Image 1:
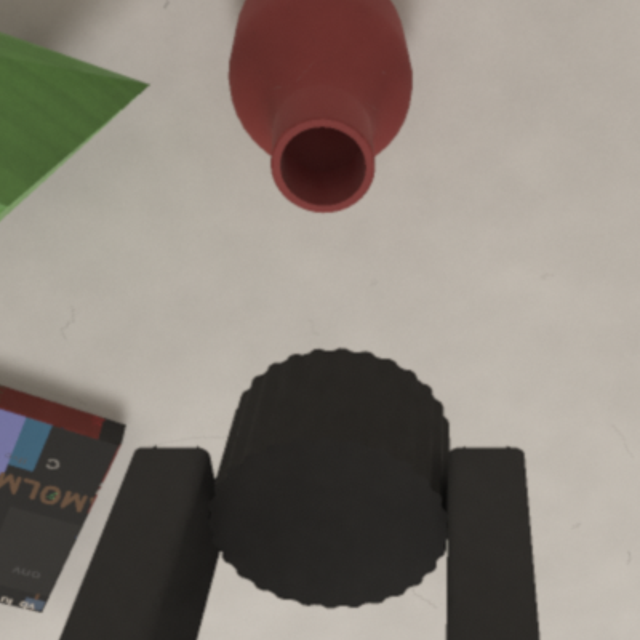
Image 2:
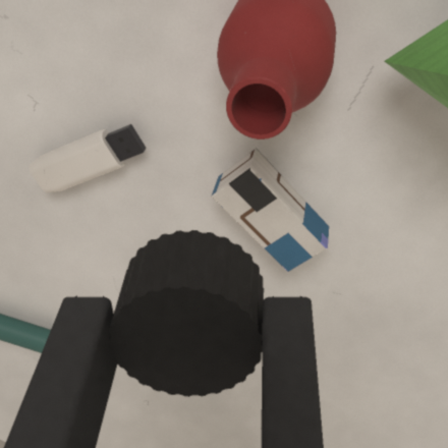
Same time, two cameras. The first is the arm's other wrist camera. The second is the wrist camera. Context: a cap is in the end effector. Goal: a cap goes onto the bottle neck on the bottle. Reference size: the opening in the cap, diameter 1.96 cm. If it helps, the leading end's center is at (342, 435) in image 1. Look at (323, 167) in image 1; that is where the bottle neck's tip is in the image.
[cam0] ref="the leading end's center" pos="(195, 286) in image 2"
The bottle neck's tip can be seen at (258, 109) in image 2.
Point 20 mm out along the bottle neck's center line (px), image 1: (324, 218)
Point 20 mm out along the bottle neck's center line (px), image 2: (248, 142)
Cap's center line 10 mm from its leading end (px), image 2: (189, 323)
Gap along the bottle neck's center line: 76.7 mm
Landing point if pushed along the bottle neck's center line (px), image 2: (252, 112)
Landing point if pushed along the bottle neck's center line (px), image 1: (332, 161)
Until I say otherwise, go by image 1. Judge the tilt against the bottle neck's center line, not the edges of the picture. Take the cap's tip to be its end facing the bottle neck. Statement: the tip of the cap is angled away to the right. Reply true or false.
true
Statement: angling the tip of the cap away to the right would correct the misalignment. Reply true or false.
false
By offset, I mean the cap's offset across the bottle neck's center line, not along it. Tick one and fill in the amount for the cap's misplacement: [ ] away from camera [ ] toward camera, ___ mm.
Toward camera, 1.0 mm
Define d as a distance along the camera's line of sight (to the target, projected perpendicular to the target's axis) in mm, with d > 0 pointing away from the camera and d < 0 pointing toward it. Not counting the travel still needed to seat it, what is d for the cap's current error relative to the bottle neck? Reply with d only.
-1.0
